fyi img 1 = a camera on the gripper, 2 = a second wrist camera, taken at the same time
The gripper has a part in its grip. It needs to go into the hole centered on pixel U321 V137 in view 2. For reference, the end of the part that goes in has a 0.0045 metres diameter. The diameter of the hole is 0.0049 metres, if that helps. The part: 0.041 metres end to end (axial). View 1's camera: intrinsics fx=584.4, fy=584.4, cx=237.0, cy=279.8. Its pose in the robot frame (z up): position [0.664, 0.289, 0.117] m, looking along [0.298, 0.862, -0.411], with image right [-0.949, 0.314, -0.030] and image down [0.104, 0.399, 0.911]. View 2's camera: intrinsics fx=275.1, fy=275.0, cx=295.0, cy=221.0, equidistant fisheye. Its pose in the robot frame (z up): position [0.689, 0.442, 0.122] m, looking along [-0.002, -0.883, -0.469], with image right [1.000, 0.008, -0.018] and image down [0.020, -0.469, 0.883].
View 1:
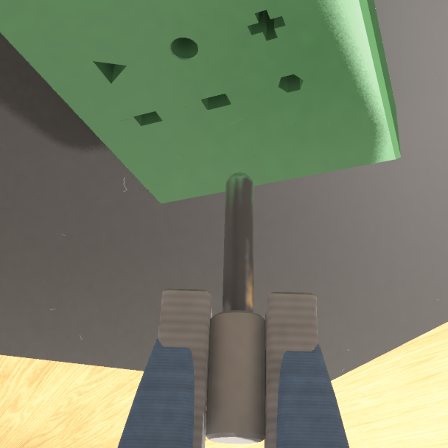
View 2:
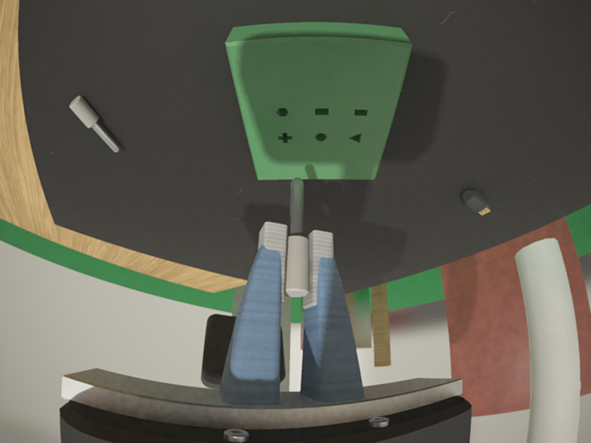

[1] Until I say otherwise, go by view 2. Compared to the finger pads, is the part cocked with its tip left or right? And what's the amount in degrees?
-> Right, 1°
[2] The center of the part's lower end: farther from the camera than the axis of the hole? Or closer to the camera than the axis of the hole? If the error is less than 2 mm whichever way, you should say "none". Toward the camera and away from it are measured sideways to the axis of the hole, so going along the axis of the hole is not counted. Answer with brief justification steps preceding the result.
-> View 2: tip at (297, 179), hole at (321, 137)
View 1: tip at (239, 174), hole at (184, 49)
Let g be the gap along the axis, d the offset away from view 2's camera, and s the offset to the right in view 2
s ≈ -9.5 mm
In view 2 it looks 14.3 mm out along the axis: 0.7 g + 0.71 d + 0.04 s = 14.3
In view 1 it looks 17.5 mm out along the axis: 0.7 g - 0.61 d + 0.36 s = 17.5
Solving: g = 25.8 mm, d = -4.7 mm
Answer: Closer
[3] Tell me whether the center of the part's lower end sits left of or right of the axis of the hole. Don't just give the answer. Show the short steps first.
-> Tip at (297, 179), hole at (321, 137)
Gap along the axis ≈ 25.7 mm
Pushed straight in, it lands at (298, 129)
Its miss has a component of 22.6 px left
Scale that way ≈ 2.38 px/mm
Offset = 22.6 / 2.38 = 9.5 mm
Answer: Left
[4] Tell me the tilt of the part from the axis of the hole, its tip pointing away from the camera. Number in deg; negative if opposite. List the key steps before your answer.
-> If it were straight, the part would be seen about 53° from end-on
It's seen about 51° from end-on
Its rear end leans 53 - 51 = 2° closer to the camera, so its tip points farther from the camera
Answer: 2
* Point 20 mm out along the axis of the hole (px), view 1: (176, 140)
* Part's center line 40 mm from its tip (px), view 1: (235, 429)
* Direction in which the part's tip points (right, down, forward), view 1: [0.01, -0.92, 0.38]
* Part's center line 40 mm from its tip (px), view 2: (294, 289)
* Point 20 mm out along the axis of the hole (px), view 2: (322, 174)
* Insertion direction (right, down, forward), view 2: [0.02, -0.88, 0.47]
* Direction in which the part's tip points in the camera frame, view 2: [0.02, -0.87, 0.50]
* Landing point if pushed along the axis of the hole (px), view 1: (243, 54)
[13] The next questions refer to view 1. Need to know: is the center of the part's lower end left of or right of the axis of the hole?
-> Right
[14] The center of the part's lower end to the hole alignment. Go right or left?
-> Left
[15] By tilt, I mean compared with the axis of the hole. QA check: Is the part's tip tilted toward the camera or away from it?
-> The tip is tilted 2° toward the camera.
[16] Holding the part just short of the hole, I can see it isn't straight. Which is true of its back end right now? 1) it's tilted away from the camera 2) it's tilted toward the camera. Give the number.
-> 1
